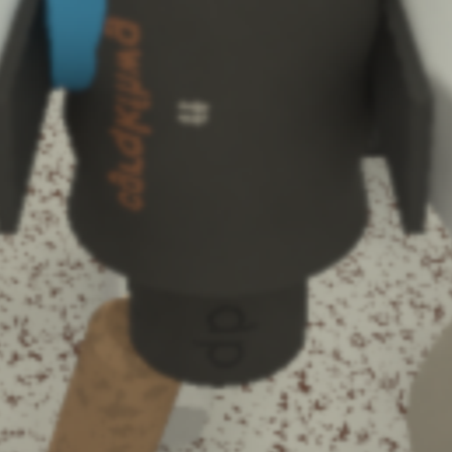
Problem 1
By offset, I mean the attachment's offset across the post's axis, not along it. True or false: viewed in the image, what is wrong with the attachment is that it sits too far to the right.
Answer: True
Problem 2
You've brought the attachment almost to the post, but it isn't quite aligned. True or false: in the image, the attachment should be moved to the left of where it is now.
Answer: True
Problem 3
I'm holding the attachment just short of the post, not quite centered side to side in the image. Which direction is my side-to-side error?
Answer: Rightward.
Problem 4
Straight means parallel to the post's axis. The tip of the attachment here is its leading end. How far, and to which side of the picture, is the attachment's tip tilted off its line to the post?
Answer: 17° to the right
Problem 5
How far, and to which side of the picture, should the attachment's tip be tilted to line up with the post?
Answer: 17° to the left
